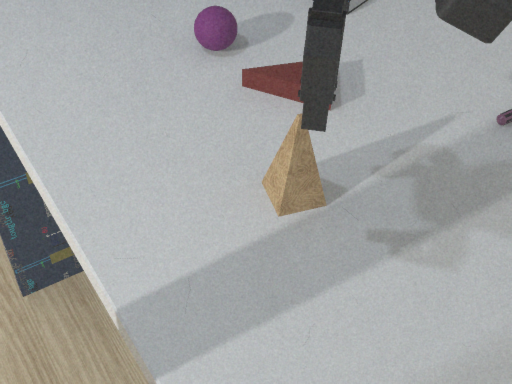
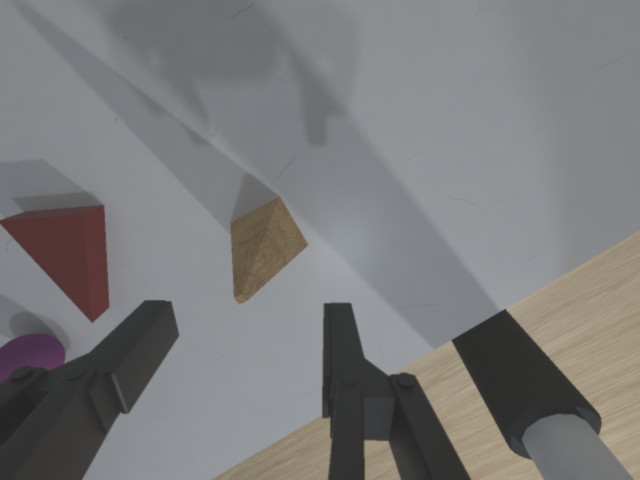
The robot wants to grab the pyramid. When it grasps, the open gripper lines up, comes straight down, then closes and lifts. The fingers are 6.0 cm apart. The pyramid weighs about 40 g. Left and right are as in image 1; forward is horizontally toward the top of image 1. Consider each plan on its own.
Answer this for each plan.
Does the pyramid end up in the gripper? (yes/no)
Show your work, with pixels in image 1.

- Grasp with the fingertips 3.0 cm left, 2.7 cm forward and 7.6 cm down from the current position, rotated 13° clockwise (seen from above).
Open fingertips: (260, 170) and (284, 127)
Their height above the table: 4.3 cm
Way in: clear.
The fingers overlap it by 0.9 cm from their tips.
They only catch its edge, so the first finger pushes it aside.
Answer: no

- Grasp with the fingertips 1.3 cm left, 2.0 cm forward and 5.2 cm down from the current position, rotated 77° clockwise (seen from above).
Open fingertips: (258, 132) and (331, 130)
Their height above the table: 6.8 cm
Way in: clear.
The fingers overlap it by 2.1 cm from their tips.
Width at the pads: 1.6 cm
Once gripped, the pads press on it about 15° from head-on.
Weight: about 40 g
Center of mass: (295, 173), 0.2 cm horizontally from the middle of where it's gripped
The pads can hold that.
Answer: yes
